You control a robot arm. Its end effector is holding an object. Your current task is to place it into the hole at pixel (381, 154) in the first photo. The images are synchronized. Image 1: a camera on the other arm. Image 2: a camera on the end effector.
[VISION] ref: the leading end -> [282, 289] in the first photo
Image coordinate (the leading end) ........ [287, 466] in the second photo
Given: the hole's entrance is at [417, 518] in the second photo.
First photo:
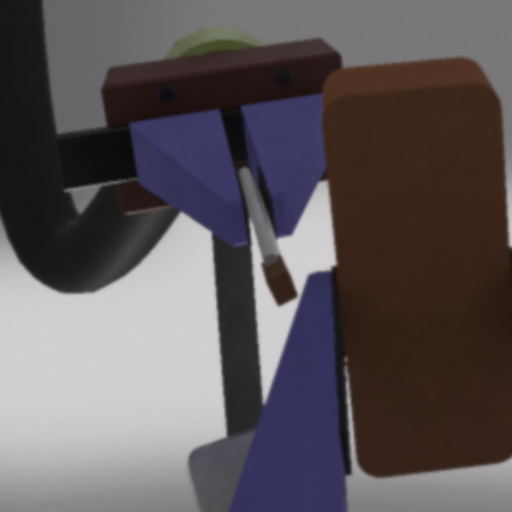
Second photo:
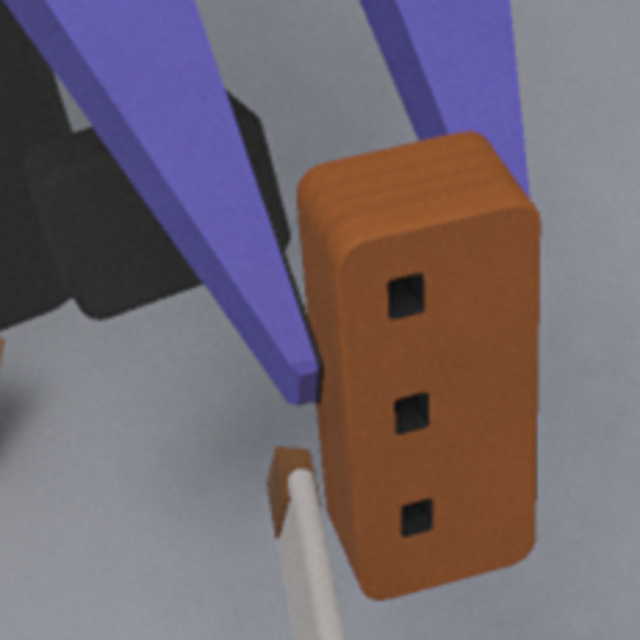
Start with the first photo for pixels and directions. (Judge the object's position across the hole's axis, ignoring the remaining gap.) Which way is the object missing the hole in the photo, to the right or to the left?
It's missing it to the left.

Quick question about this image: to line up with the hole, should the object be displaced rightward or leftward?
It should be displaced rightward.

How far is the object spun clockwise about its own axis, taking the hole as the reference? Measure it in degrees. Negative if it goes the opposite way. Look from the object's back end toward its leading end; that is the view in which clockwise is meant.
18

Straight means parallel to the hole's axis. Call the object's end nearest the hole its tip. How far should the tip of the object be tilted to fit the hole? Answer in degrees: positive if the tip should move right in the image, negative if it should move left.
-9°

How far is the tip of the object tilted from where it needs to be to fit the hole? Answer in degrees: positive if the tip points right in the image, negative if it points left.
+9°

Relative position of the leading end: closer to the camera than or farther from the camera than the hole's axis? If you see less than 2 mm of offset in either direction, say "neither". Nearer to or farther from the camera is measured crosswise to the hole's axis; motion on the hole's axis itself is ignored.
Farther

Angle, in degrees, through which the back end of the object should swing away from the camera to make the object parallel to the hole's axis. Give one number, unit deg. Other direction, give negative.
-6

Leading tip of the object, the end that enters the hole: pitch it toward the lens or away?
Away

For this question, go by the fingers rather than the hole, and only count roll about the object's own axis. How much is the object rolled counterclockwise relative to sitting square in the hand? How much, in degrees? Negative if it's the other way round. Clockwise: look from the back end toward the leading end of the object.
-17
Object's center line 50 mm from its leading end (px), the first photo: [257, 208]
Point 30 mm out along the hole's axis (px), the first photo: [373, 100]
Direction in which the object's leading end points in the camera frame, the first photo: [0.25, 0.14, -0.96]
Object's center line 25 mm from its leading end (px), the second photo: [316, 622]
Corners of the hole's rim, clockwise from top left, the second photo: [399, 505], [433, 496], [434, 530], [401, 539]
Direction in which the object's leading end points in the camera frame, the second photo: [-0.14, -0.58, 0.80]
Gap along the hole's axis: 13 mm
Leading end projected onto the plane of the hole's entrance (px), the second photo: [256, 392]
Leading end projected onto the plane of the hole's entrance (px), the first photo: [278, 327]

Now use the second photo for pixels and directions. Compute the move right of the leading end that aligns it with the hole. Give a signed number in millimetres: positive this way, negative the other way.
11

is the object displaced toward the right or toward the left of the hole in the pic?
toward the left
